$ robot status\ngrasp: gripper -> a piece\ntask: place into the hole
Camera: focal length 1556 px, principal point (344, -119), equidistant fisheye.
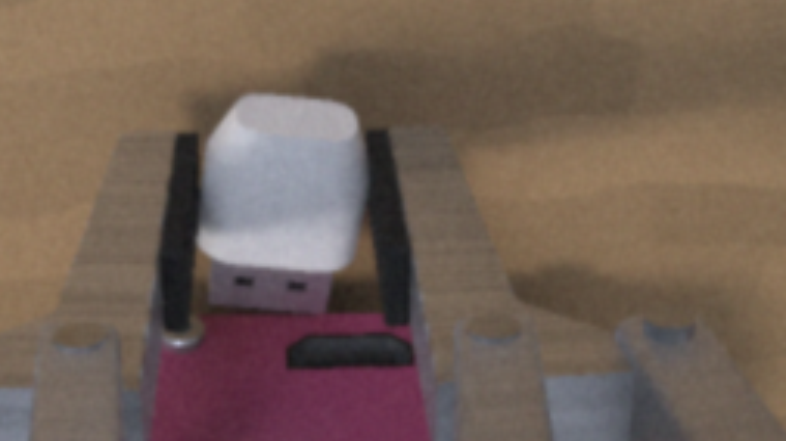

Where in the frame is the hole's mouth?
(350, 350)
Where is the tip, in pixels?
(265, 297)
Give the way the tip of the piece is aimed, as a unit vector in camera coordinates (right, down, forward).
[-0.15, 0.88, 0.44]
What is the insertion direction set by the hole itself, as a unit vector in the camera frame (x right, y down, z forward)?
[-0.01, 0.89, 0.45]
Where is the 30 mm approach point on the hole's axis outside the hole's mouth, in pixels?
(352, 160)
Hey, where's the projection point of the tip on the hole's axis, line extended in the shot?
(350, 293)
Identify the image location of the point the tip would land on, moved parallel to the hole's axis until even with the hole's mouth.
(267, 355)
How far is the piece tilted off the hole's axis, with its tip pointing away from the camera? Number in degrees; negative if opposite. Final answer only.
0
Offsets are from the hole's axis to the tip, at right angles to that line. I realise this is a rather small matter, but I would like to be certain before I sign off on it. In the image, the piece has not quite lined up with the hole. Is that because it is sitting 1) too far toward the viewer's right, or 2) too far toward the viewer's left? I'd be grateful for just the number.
2
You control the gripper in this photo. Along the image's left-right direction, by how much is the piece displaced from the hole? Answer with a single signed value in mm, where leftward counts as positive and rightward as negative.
+10.2 mm
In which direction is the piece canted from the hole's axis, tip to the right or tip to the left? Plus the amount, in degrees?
9 degrees left
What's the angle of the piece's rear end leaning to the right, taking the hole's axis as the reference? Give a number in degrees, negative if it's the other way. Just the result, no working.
9
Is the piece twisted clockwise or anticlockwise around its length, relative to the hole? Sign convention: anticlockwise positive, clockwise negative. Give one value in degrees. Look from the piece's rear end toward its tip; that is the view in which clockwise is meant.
1
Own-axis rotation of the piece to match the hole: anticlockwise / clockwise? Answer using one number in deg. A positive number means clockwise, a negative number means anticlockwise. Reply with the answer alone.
1
